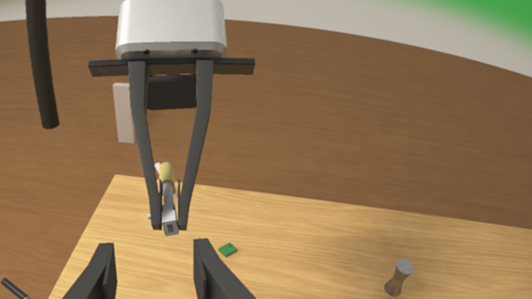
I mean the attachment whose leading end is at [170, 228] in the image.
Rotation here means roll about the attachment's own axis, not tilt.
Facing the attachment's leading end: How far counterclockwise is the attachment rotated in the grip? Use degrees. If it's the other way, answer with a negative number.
8
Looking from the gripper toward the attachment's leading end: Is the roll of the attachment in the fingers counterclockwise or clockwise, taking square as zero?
Clockwise
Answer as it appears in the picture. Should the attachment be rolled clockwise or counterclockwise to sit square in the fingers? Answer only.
Clockwise
